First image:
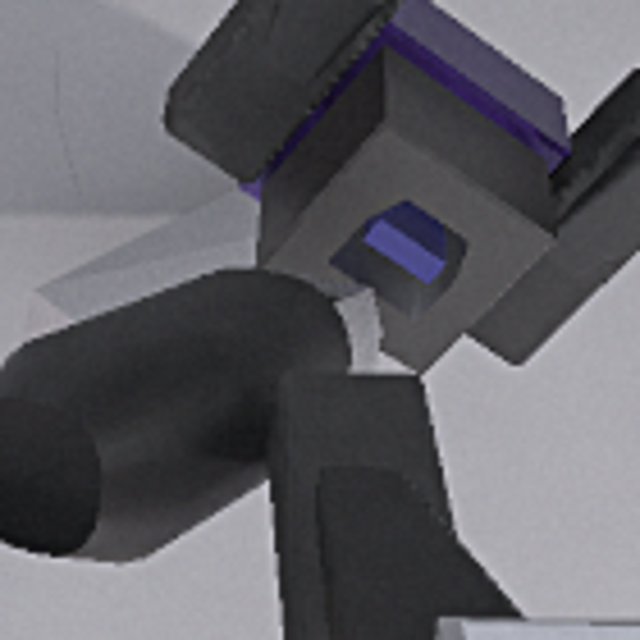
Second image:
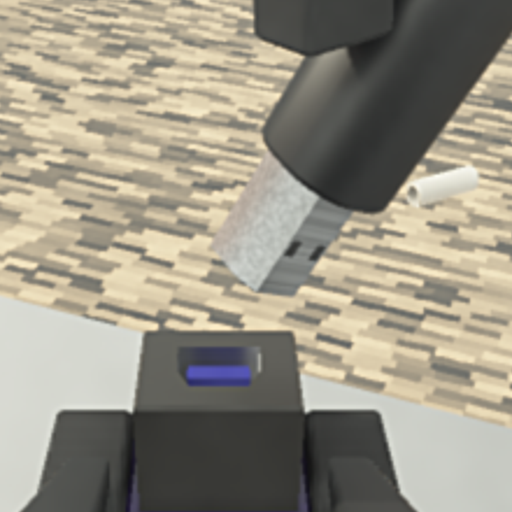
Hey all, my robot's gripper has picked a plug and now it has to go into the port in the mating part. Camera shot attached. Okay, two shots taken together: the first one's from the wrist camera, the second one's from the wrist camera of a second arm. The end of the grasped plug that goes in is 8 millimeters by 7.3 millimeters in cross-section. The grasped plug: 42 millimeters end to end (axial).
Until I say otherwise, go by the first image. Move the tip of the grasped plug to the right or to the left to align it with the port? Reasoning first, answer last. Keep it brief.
Tip at [330, 328], port at [404, 257]
Gap along the axis ≈ 8.3 mm
Pushed straight in, it lands at [332, 268]
Its miss has a component of 72.6 px to the left
Scale that way ≈ 13.22 px/mm
Offset = 72.6 / 13.22 = 5.5 mm
Answer: right
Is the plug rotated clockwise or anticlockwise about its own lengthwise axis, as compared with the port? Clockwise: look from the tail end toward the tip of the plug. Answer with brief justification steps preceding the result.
Across its tip, its midline runs from [324, 376] to [336, 279]
Matched to the port, that would run from [299, 362] to [362, 294]
So it's rolled about 35° anticlockwise
Answer: anticlockwise
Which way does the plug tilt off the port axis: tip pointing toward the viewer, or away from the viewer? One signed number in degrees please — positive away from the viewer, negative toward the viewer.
22
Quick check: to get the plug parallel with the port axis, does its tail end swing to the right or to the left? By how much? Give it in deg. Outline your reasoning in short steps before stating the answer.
Tip at [330, 328]
30 mm back along its center line: [138, 424]
If it were straight, that would be at [322, 600]
The difference has a component of 179.9 px to the left
At about 16.65 px/mm, that's 179.9 / 16.65 = 10.8 mm
Its tail end leans asin(10.8 / 30) = 21° that way, so its tip points to the right
Answer: right, 21°
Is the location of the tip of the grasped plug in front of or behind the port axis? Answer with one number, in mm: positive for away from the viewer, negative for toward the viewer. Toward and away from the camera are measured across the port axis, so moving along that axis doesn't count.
0.9
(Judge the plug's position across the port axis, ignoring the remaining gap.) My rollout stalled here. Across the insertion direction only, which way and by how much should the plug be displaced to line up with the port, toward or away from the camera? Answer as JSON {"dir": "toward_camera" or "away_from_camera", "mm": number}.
{"dir": "toward_camera", "mm": 0.9}
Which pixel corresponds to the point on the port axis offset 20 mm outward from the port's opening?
[409, 410]
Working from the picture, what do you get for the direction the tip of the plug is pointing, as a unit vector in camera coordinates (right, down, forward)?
[0.46, -0.27, 0.85]
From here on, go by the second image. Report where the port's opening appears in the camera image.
[218, 365]
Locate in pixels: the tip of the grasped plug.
[255, 273]
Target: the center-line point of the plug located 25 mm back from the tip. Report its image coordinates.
[404, 47]
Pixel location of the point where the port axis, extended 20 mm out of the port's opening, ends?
[218, 173]
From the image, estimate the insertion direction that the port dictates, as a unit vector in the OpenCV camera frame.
[0.00, 0.81, 0.59]
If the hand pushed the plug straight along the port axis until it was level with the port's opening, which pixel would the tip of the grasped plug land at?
[253, 345]
